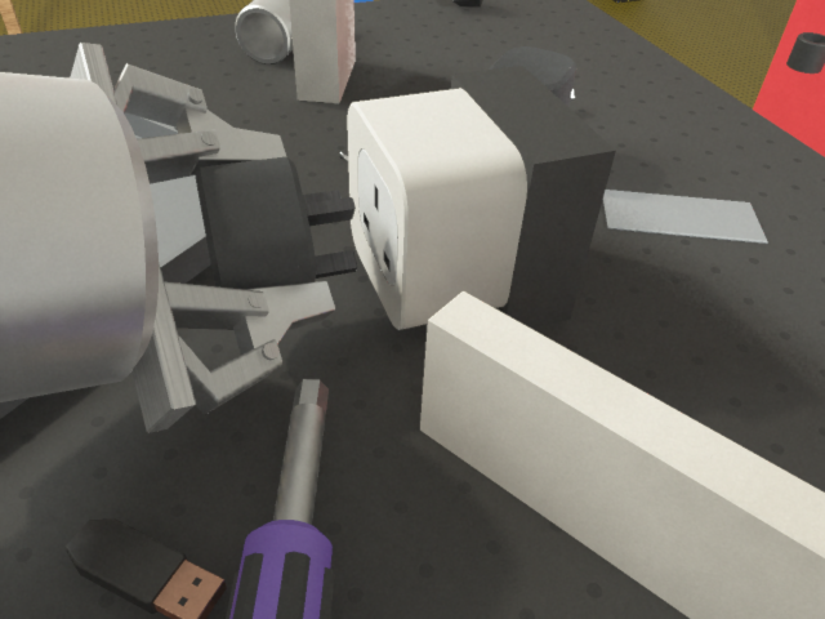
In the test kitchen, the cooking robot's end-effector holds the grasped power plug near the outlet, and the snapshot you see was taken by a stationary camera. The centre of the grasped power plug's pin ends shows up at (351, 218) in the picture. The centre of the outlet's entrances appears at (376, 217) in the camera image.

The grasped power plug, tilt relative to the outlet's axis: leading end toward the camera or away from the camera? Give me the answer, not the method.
Toward
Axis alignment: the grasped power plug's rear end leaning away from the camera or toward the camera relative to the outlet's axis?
Away
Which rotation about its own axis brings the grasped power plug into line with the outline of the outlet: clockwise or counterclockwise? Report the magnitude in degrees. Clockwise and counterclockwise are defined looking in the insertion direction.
Counterclockwise, 31 degrees
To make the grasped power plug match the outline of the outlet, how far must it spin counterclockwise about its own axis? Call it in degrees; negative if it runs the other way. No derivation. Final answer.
31
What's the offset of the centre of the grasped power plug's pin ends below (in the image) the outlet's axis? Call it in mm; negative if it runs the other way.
-1.1
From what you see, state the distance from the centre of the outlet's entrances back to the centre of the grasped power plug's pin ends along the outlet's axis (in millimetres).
8.2 mm
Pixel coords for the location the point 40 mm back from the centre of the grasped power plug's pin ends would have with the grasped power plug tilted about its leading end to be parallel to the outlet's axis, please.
(224, 241)
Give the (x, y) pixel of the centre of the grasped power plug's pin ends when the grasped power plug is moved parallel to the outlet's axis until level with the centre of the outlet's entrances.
(375, 214)
